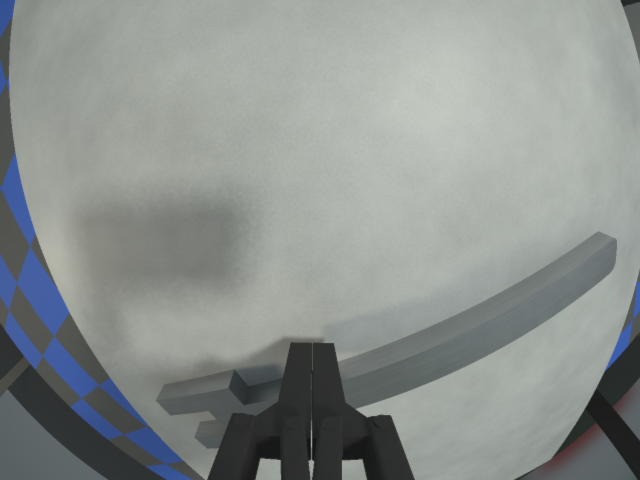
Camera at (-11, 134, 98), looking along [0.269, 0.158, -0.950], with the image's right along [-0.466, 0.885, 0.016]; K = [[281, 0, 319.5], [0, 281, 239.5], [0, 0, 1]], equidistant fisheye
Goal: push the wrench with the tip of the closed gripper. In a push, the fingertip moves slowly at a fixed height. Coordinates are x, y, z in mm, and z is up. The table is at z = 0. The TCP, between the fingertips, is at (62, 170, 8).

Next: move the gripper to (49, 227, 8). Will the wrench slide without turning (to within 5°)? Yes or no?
Yes

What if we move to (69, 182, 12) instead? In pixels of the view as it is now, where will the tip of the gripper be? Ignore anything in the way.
(329, 383)

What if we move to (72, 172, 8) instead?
(304, 372)
